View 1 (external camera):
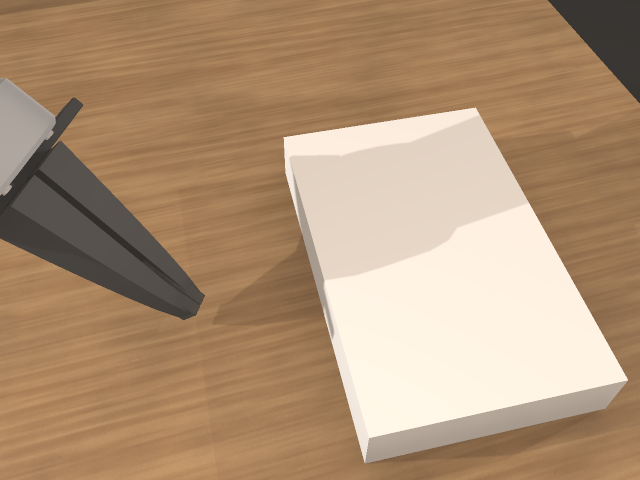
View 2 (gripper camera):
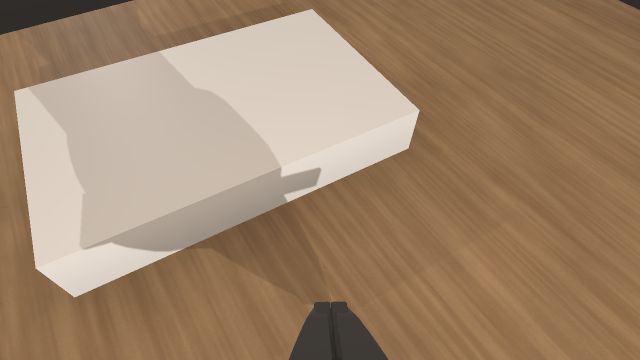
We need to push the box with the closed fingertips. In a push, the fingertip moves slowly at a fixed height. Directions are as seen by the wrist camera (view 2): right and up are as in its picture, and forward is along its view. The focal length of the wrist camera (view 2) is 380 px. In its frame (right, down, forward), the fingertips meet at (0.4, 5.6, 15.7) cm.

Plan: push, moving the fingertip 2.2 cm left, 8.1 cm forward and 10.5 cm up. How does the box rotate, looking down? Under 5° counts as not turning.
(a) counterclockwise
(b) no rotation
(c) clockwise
a

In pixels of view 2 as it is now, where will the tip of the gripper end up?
(291, 101)

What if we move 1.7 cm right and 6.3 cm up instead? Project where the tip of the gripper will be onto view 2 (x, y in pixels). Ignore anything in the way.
(371, 162)
